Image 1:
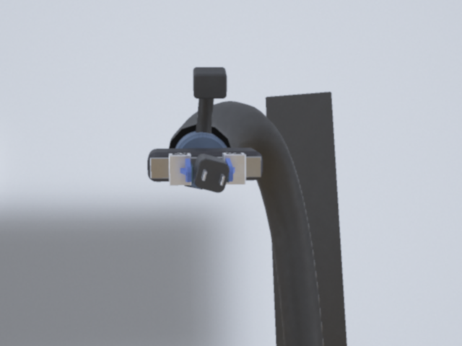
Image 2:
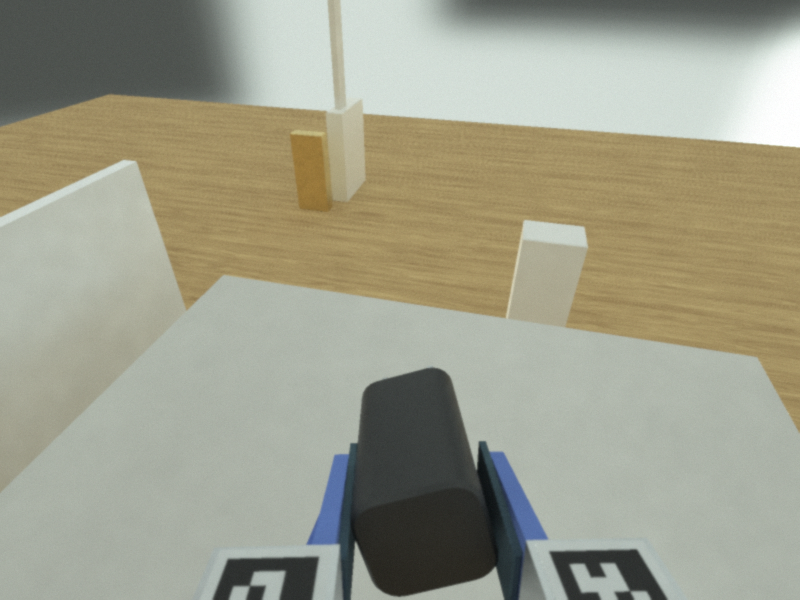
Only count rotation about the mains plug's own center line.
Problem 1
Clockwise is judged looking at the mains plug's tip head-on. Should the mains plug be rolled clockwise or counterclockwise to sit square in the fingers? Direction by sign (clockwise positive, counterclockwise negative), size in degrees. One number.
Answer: -16

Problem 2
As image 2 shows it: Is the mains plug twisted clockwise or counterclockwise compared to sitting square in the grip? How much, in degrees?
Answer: counterclockwise, 16°

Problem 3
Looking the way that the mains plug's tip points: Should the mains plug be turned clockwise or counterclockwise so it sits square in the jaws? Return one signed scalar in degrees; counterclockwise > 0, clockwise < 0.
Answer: -16

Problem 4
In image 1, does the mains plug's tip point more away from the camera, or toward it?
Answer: toward

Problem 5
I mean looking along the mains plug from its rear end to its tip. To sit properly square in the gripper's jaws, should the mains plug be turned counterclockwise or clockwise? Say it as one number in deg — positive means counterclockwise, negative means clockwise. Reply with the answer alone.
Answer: -16
